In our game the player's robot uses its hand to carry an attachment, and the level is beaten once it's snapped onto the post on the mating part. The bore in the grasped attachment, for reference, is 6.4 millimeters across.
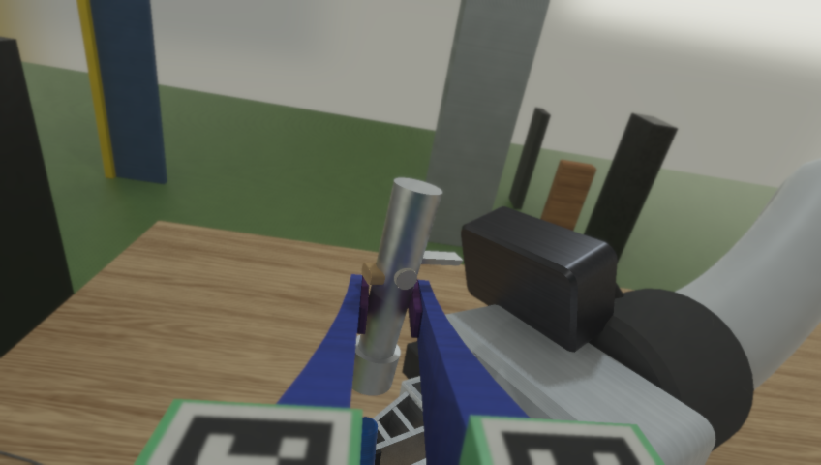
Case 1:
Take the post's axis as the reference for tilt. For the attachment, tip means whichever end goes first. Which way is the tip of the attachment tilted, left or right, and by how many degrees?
Left, 8 degrees
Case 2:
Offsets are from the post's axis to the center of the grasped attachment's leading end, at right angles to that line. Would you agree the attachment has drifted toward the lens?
No
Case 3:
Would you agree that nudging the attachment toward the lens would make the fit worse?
No
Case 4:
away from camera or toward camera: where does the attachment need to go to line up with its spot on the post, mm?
toward camera, 4.2 mm
